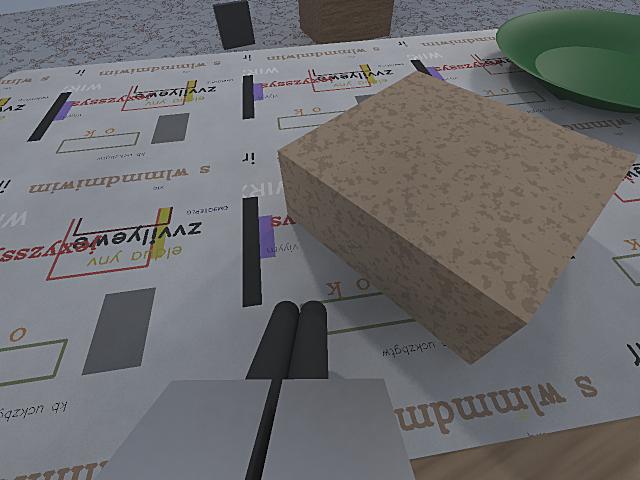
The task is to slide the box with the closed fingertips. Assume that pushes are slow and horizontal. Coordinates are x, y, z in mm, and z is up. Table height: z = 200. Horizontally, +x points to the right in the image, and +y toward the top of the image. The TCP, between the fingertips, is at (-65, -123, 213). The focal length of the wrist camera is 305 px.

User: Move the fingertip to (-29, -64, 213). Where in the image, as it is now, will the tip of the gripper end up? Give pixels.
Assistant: (374, 212)

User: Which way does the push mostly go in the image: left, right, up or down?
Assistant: up

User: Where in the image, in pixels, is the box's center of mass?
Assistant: (438, 189)

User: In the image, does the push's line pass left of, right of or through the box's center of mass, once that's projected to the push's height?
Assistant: Left of it

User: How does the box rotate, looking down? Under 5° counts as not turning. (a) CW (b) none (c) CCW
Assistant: a

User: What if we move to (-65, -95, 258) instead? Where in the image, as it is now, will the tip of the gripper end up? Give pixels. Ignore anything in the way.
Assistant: (293, 191)
